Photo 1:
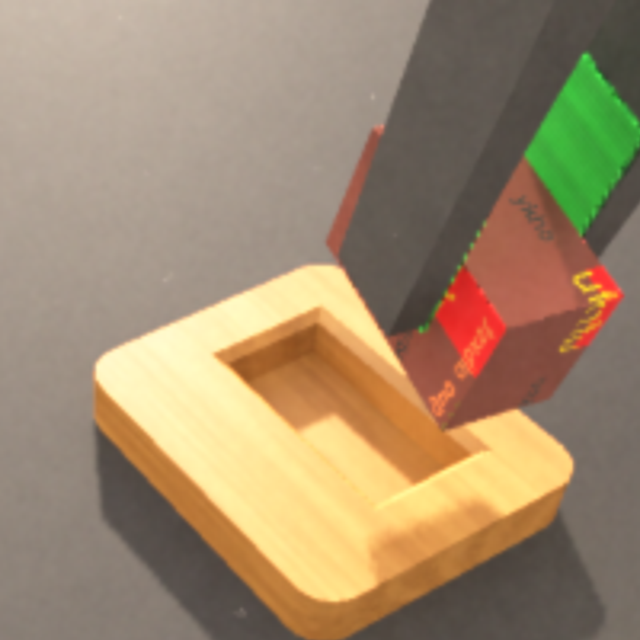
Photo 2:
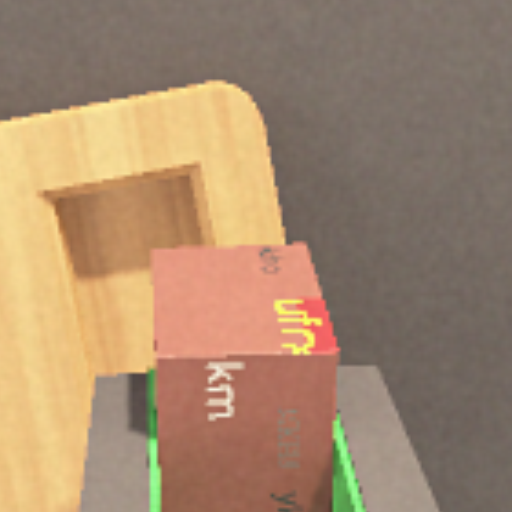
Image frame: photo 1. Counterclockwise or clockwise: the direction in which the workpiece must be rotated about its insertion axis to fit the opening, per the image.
counterclockwise

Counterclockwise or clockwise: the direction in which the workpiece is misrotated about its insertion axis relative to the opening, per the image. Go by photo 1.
clockwise

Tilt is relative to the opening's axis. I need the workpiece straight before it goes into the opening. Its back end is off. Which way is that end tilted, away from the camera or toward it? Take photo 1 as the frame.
Toward the camera.

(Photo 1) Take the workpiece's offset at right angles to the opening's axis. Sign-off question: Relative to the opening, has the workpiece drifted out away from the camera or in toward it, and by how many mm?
Out away from the camera, 5.6 mm

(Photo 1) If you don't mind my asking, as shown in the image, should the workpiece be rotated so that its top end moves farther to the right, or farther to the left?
Its top end should move 10° farther to the left.

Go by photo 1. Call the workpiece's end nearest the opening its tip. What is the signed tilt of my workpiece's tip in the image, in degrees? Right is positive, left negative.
-10°

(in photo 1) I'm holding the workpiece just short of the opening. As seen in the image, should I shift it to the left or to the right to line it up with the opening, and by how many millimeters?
To the left, 11.7 mm

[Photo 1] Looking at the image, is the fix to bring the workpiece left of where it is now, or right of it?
The fix is to bring it left.
